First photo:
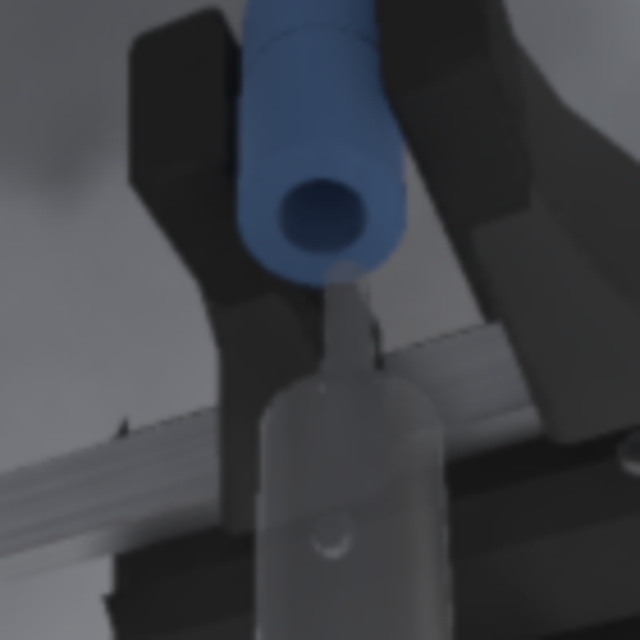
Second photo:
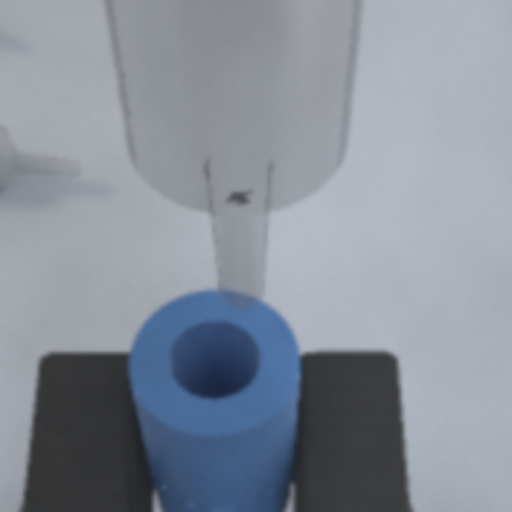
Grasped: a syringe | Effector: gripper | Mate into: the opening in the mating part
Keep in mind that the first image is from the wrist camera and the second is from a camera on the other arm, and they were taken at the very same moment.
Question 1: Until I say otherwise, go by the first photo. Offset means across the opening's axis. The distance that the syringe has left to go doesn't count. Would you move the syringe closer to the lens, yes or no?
No
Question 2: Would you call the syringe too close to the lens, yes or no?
Yes
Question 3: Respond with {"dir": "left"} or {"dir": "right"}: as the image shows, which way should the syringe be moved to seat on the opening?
{"dir": "left"}
